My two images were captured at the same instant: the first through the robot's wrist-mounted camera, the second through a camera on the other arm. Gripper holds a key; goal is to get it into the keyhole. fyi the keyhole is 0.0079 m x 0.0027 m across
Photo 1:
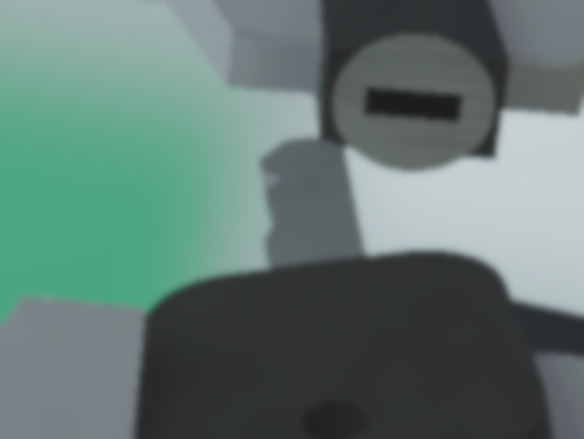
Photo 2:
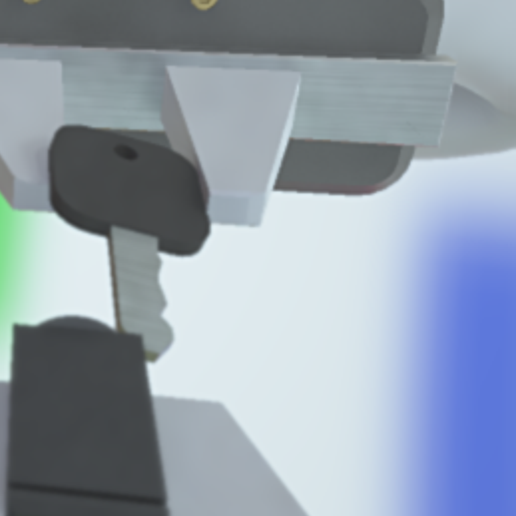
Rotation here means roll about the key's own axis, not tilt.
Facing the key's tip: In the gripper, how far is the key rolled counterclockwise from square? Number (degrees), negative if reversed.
-15
